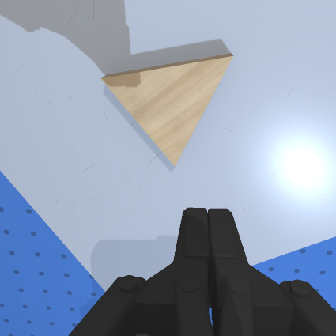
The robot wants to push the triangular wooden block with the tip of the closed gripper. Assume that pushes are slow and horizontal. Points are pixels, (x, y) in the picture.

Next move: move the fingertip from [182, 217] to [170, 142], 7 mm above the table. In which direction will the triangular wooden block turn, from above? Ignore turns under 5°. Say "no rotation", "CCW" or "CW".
no rotation
